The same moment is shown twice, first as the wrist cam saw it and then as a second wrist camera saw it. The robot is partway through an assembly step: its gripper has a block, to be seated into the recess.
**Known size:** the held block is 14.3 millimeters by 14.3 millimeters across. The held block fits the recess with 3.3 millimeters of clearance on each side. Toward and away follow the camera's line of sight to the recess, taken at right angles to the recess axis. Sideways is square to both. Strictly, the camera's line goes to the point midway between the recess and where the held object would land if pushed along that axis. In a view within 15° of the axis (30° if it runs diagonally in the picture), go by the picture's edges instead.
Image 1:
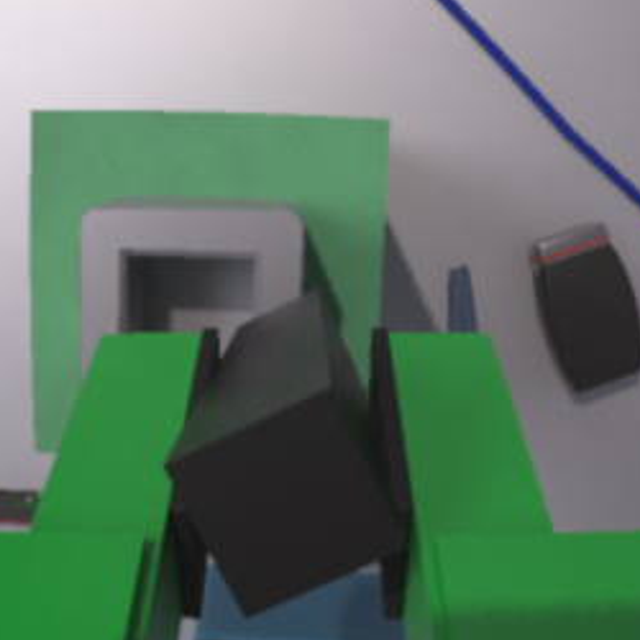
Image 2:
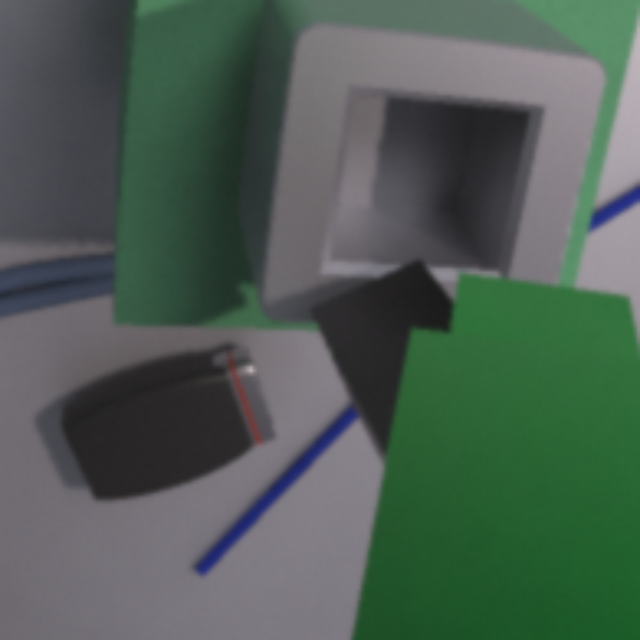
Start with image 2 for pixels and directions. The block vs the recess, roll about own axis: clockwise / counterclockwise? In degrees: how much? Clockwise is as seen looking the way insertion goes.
counterclockwise, 28°
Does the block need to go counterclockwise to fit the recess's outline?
No
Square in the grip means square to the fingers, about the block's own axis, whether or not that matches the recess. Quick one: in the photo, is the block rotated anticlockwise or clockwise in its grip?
It's rotated anticlockwise in its grip.
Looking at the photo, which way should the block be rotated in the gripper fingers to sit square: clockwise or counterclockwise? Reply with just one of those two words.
clockwise
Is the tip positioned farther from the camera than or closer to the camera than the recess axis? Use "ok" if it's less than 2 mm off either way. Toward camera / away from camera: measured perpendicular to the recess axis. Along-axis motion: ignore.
farther
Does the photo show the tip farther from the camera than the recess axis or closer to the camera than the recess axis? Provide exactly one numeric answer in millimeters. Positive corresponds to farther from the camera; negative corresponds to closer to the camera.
+13.0
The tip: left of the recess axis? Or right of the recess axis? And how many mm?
left, 12.8 mm
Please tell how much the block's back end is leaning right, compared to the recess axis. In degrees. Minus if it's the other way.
+4
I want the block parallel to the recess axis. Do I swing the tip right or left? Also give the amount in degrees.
right, 4°
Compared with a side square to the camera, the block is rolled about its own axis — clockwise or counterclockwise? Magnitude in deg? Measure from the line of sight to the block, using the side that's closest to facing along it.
clockwise, 8°
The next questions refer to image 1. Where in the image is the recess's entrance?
[188, 320]
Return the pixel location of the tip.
[297, 346]
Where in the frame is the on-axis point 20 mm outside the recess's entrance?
[176, 346]
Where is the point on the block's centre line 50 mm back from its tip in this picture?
[292, 413]
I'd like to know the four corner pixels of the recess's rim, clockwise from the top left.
[126, 256], [254, 259], [250, 384], [125, 380]
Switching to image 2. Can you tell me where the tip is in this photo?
[384, 331]
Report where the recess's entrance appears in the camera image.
[431, 189]
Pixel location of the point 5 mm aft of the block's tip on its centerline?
[395, 348]
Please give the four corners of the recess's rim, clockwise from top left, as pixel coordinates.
[357, 96], [533, 114], [499, 275], [331, 265]
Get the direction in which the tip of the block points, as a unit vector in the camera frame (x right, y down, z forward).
[-0.35, -0.55, 0.76]
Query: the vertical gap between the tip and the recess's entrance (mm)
1.9 mm
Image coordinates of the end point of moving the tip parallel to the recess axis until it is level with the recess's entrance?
[381, 324]
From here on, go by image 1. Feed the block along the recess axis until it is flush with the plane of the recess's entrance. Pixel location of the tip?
[297, 344]
